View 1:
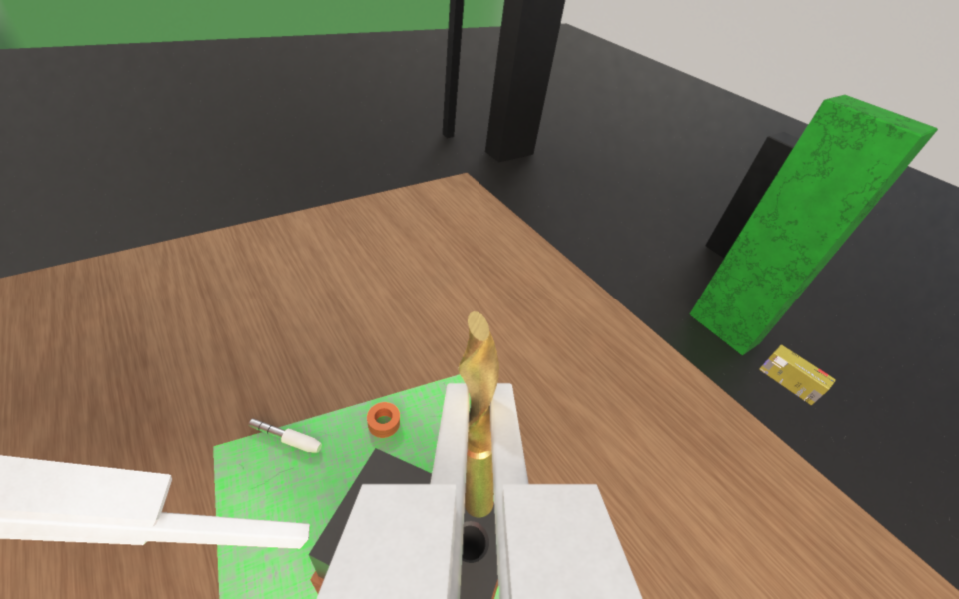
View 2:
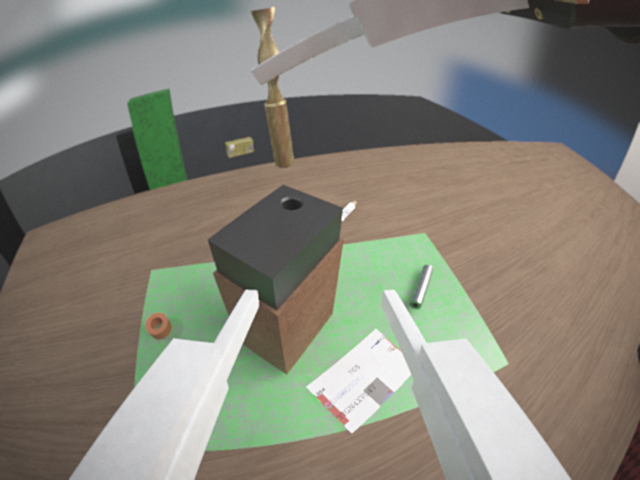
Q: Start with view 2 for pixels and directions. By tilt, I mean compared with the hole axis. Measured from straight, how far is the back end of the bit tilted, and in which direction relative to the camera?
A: 5°, toward the camera

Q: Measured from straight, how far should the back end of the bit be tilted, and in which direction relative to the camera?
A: 5°, away from the camera

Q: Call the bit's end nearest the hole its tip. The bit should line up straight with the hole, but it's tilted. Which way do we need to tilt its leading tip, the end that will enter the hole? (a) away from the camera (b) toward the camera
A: b

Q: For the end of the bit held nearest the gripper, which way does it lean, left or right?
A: left

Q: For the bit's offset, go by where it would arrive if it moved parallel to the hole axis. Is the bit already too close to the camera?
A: No

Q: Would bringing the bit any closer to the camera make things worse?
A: No

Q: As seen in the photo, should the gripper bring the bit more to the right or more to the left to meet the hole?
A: It should bring it more to the right.
